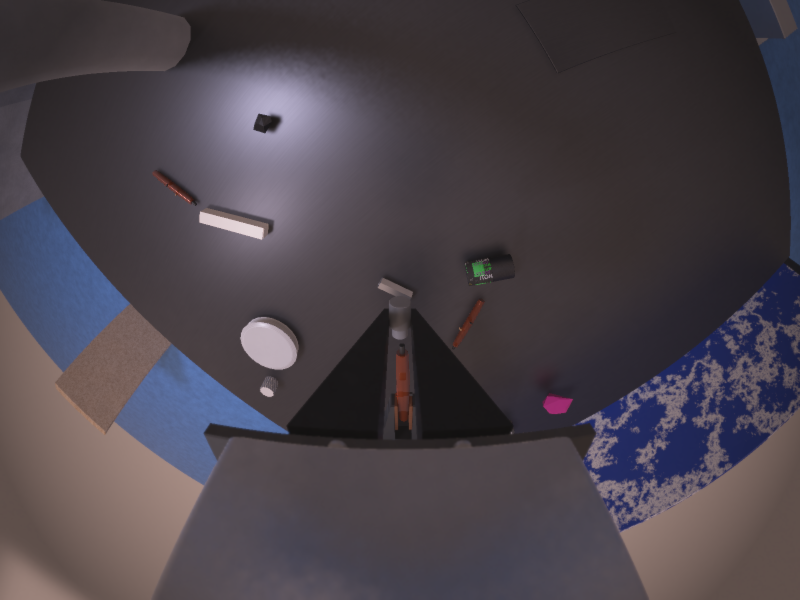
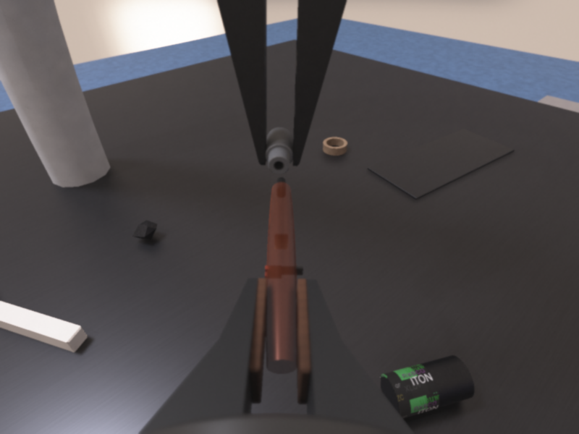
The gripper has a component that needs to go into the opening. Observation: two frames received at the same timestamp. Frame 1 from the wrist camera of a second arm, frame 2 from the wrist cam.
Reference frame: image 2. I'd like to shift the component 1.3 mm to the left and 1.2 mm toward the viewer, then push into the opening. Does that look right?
Yes. It's already straight, so go ahead.
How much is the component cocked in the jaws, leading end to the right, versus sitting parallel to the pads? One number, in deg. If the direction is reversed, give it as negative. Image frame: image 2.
-1
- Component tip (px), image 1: x=402, y=345
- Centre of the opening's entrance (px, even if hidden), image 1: x=400, y=334
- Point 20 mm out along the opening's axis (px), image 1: x=400, y=358
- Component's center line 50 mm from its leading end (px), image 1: x=403, y=395
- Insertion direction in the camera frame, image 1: [0.00, -0.84, -0.55]
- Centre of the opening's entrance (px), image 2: x=278, y=165
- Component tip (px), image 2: x=281, y=180
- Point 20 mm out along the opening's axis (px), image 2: x=277, y=193
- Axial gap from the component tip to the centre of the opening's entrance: 9.4 mm
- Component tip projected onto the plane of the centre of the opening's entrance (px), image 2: x=281, y=168
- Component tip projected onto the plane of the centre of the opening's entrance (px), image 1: x=402, y=333
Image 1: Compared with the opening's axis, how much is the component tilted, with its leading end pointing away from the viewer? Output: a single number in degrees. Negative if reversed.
0
